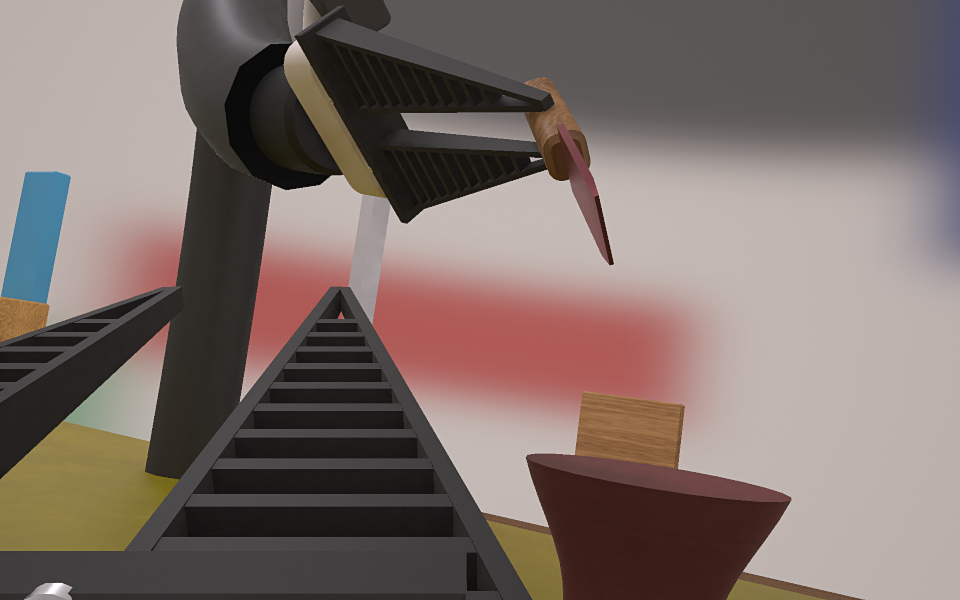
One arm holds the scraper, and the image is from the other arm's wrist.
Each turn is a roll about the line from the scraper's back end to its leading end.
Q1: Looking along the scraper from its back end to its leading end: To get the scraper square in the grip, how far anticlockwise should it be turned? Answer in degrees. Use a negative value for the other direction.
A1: -8.2
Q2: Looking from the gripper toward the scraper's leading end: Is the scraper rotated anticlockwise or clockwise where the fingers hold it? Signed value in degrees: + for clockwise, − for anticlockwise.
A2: -8.2
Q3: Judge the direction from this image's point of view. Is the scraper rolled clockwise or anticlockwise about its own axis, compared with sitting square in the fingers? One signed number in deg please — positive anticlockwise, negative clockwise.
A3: -8.2
